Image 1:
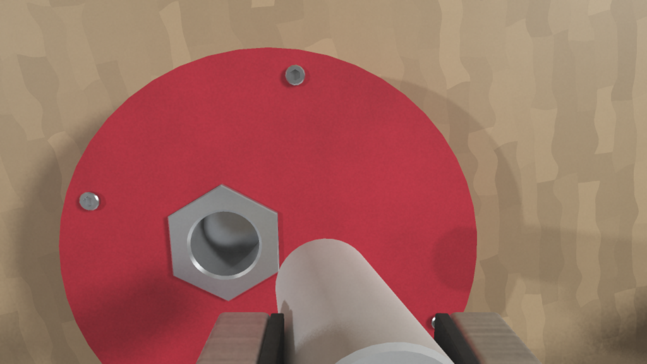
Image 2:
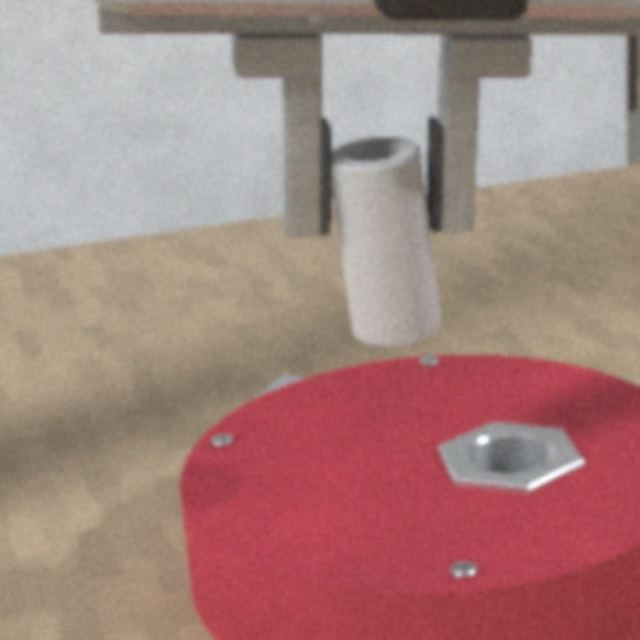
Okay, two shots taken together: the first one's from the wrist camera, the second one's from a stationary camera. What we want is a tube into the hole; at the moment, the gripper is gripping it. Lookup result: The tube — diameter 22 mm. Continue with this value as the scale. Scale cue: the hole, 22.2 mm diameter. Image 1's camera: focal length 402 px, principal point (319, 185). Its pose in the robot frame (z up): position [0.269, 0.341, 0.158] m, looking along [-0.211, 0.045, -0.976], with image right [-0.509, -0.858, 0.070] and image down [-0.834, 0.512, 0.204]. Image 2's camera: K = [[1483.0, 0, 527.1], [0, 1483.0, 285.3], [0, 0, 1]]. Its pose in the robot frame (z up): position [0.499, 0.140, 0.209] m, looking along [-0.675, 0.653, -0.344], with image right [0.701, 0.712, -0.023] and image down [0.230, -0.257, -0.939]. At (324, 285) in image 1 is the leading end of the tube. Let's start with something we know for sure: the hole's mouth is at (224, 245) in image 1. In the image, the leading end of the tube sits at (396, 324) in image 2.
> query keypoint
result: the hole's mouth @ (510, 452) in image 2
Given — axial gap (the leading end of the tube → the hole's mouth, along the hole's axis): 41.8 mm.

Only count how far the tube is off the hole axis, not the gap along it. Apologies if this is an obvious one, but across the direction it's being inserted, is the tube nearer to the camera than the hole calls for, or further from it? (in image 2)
nearer
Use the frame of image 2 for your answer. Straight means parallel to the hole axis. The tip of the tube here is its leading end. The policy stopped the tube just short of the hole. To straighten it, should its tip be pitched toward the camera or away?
Its tip should be pitched toward the camera.
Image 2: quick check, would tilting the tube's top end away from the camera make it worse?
no
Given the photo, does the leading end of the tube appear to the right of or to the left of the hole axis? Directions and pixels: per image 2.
Left
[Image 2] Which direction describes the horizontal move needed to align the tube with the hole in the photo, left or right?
Right
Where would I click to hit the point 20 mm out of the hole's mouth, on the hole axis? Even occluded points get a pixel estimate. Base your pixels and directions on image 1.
(213, 270)
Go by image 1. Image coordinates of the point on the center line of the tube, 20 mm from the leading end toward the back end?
(342, 328)
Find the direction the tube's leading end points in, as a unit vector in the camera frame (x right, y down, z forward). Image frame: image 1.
[-0.15, -0.13, 0.98]
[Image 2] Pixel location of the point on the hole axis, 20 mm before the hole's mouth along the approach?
(508, 383)
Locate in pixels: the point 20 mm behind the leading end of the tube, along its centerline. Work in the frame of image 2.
(386, 251)
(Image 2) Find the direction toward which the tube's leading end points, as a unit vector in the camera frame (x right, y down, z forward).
[0.08, 0.90, 0.43]
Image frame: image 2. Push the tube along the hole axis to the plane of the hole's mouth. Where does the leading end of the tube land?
(405, 475)
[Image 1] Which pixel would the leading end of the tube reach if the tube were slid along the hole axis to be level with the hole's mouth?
(313, 228)
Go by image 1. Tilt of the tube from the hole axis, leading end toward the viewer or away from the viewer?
Away
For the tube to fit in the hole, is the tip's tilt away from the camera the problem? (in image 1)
Yes
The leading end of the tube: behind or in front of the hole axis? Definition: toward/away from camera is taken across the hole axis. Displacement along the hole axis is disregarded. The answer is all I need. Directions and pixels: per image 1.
In front
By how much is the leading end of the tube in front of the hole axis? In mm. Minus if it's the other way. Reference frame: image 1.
9.8
